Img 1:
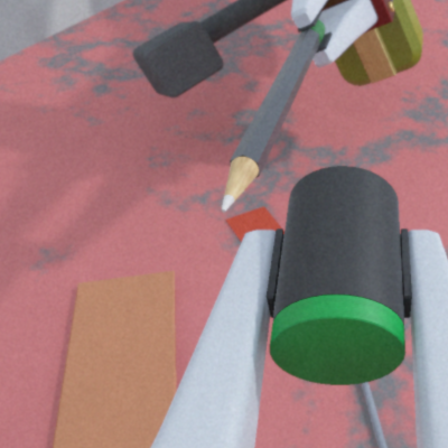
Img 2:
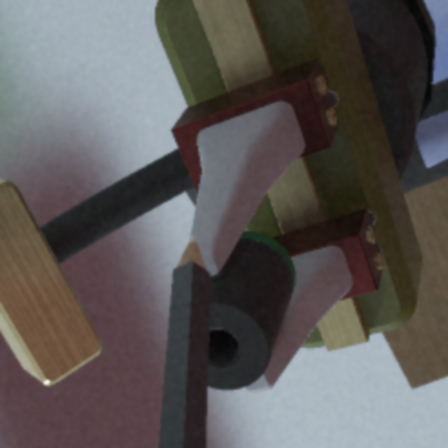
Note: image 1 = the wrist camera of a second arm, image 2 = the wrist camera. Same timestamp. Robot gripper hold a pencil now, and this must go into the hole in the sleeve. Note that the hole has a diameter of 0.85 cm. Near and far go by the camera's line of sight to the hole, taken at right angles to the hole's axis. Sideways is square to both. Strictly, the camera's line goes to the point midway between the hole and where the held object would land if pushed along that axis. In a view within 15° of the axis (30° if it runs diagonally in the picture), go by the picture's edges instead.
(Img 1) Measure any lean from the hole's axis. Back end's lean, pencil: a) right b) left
a
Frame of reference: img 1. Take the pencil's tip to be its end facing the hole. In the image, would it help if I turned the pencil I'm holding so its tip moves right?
Yes
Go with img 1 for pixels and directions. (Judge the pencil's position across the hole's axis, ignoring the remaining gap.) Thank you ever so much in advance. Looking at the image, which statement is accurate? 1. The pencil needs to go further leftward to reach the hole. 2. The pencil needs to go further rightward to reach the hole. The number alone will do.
2
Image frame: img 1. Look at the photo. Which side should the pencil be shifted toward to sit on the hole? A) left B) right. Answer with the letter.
B
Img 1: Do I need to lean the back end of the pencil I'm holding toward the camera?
Yes.
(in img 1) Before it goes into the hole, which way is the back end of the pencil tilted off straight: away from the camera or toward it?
The back end is tilted 10.1° away from the camera.
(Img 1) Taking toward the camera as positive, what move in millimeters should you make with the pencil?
11.9 mm
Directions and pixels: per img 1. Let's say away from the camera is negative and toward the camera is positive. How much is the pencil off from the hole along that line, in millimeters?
-11.9 mm
